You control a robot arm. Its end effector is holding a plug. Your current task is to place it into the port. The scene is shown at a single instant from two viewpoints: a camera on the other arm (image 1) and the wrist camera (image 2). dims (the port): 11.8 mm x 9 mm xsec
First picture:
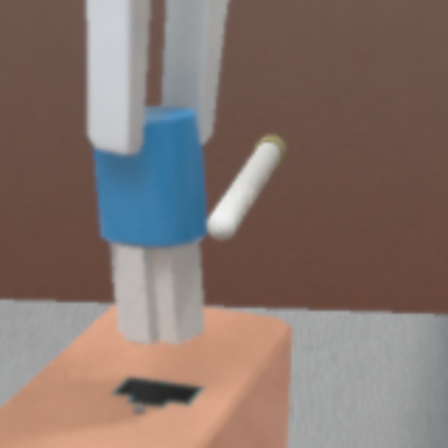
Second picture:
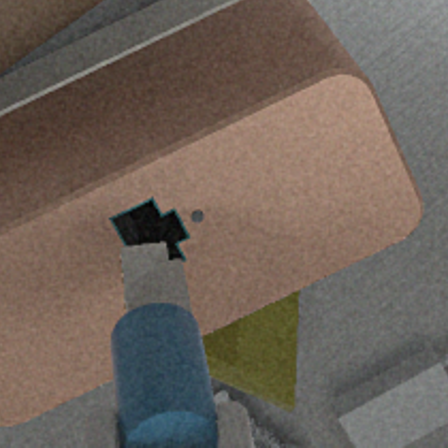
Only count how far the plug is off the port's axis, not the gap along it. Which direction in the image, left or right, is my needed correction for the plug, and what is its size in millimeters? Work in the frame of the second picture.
Right, 1.4 mm
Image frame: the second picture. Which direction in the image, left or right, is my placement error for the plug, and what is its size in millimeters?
Left, 1.4 mm
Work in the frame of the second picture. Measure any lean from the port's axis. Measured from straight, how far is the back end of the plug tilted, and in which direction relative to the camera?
6°, away from the camera
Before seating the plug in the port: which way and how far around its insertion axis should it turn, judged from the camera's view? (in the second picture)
counterclockwise 21°
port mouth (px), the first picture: (158, 390)
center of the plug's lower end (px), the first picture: (161, 333)
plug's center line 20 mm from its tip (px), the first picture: (151, 203)
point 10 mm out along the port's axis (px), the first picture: (158, 329)
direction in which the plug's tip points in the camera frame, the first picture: [0.06, 0.93, 0.37]
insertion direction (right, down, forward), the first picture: [-0.02, 0.90, 0.44]
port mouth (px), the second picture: (148, 239)
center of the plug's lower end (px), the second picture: (145, 276)
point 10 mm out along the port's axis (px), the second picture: (154, 276)
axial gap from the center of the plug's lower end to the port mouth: 8.7 mm
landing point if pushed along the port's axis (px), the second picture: (140, 243)
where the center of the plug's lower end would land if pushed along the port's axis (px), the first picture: (161, 387)
